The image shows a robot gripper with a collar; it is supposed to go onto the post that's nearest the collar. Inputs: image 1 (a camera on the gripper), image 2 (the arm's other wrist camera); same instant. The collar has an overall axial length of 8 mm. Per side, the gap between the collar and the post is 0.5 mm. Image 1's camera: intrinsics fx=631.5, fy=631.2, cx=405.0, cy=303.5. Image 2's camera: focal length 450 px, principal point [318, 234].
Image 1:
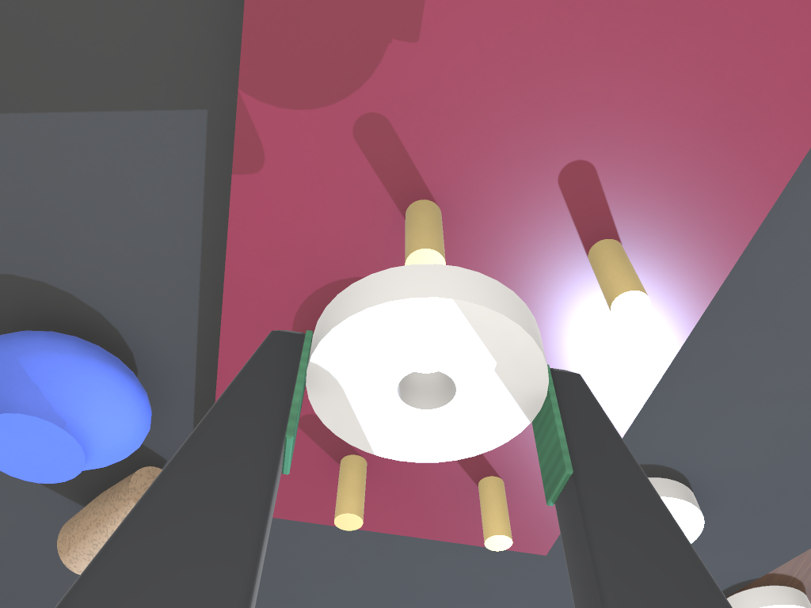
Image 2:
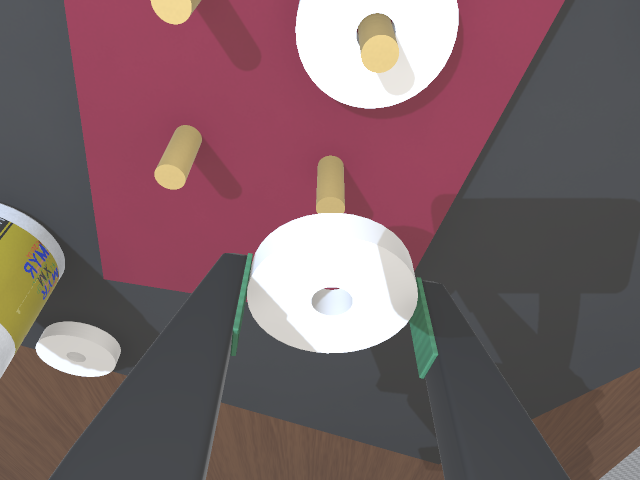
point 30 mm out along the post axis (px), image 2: [329, 289]
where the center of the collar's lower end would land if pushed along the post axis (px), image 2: [331, 206]
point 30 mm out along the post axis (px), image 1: [429, 366]
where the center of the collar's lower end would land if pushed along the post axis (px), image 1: [423, 268]
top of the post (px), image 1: [425, 266]
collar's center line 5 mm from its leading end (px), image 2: [331, 291]

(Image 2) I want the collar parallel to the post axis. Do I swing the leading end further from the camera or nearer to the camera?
nearer
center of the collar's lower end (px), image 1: [426, 354]
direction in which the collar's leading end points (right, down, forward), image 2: [0.01, -0.63, 0.77]
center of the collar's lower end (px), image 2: [331, 276]
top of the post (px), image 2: [330, 208]
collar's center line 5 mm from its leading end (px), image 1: [426, 375]
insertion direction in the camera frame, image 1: [0.00, -0.60, 0.80]
